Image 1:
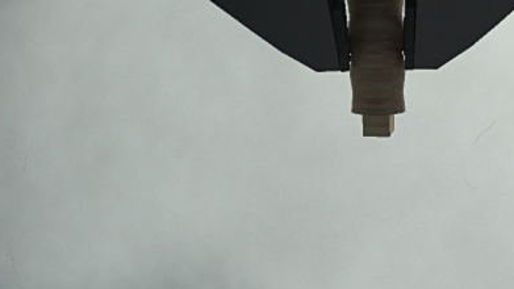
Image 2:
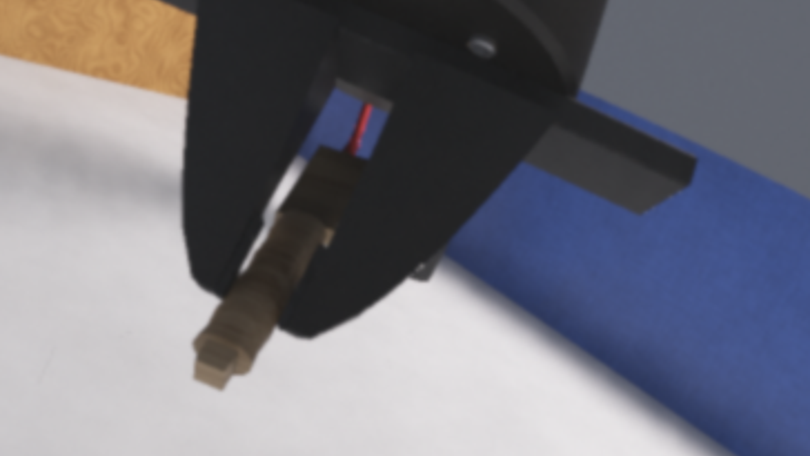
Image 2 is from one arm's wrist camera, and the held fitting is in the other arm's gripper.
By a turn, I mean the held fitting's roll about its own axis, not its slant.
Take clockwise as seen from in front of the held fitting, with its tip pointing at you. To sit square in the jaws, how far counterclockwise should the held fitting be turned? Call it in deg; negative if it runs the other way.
-9
